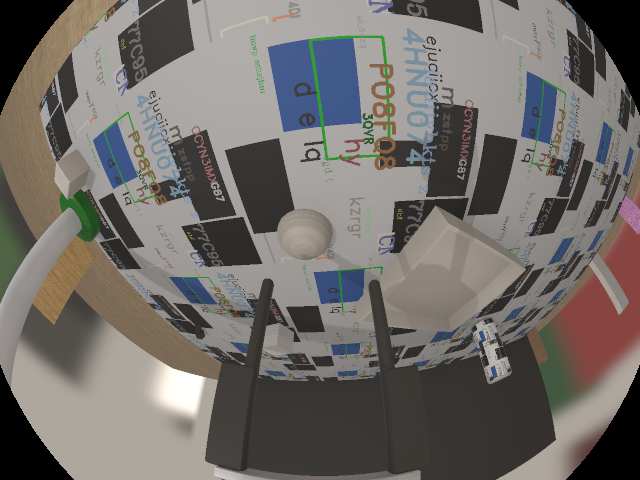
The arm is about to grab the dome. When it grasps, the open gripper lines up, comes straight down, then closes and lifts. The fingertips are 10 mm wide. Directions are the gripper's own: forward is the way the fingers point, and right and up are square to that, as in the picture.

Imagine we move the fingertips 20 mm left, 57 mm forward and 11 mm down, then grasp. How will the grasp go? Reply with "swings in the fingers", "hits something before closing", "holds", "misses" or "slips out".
holds

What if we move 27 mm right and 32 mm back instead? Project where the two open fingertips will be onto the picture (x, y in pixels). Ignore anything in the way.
[312, 328] and [417, 323]

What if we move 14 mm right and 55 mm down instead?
[300, 321] and [372, 321]

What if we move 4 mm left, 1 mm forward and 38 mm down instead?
[276, 310] and [355, 311]

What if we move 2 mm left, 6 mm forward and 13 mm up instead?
[269, 262] and [367, 263]
